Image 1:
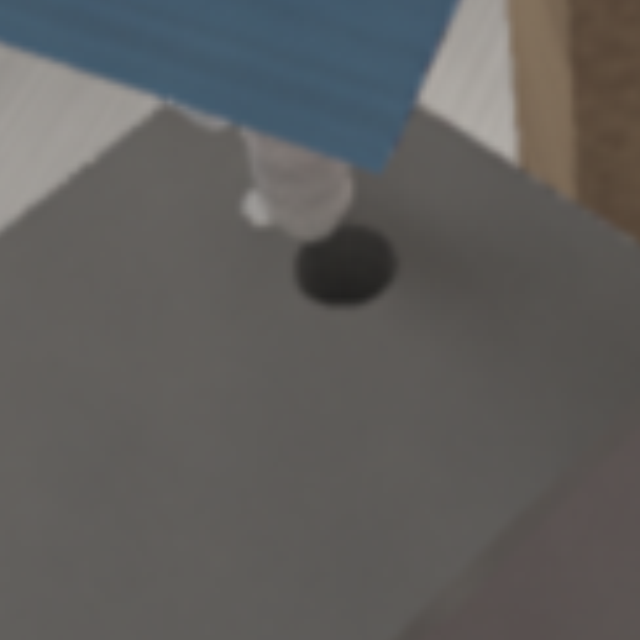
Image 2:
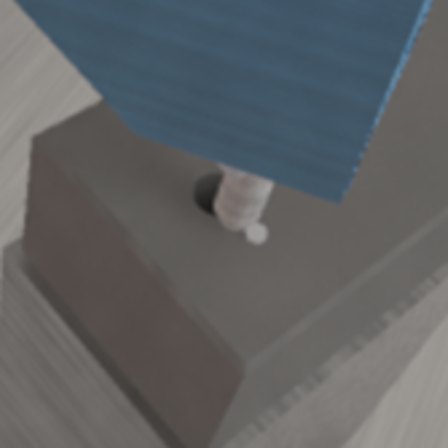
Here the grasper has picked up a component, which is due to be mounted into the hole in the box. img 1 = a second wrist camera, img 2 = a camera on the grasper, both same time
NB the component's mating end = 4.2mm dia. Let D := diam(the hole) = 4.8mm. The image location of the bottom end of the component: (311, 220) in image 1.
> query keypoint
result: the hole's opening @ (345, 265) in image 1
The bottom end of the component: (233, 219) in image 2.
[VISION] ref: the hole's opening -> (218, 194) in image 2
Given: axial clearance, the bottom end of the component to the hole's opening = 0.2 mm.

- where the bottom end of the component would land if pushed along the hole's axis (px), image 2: (233, 221)
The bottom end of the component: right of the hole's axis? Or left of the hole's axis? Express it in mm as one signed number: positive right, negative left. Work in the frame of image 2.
2.1
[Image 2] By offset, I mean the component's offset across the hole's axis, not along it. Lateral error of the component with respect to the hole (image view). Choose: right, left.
Right
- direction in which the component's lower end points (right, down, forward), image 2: [-0.23, 0.61, 0.76]
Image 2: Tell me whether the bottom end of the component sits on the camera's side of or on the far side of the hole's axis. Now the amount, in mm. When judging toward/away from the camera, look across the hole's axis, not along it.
camera's side, 2.2 mm
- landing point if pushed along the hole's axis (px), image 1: (311, 222)
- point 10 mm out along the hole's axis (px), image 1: (319, 116)
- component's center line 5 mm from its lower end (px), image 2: (245, 188)
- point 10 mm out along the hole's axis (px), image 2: (240, 130)
